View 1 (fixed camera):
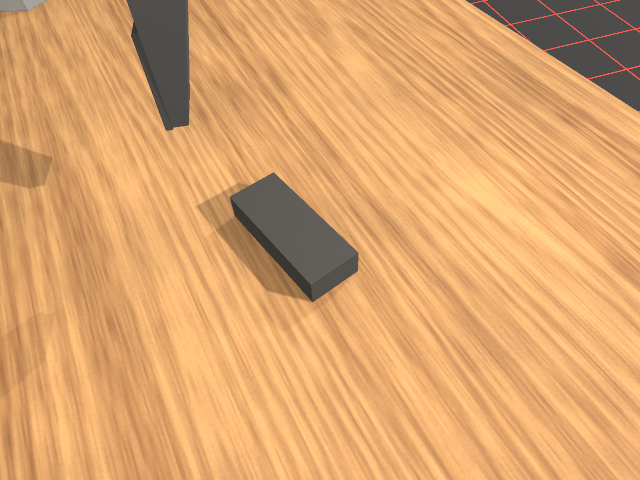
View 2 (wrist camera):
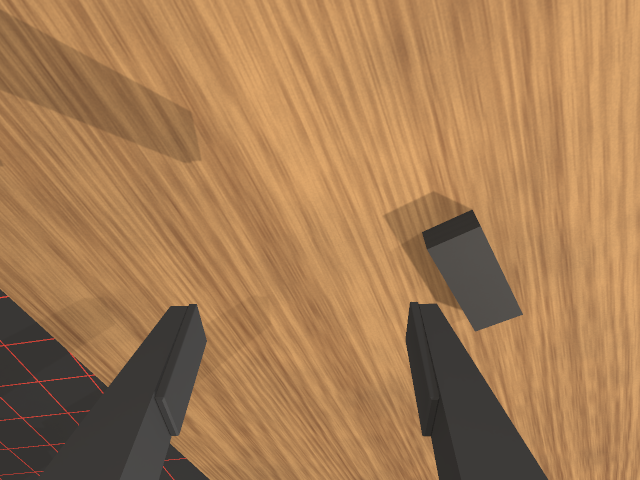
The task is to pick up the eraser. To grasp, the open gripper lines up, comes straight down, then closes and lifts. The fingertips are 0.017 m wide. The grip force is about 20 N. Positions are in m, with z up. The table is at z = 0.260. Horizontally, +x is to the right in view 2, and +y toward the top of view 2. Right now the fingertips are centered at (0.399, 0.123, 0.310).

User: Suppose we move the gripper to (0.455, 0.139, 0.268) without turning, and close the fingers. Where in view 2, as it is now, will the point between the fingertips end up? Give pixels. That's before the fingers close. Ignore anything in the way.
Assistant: (464, 205)

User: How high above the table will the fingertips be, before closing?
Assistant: 0.008 m

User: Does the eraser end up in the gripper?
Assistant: No.
